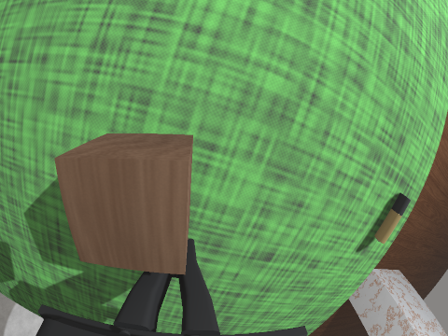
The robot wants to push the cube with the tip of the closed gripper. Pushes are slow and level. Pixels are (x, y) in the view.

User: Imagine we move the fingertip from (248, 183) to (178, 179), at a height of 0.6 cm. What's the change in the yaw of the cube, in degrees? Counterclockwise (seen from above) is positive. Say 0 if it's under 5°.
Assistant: 0
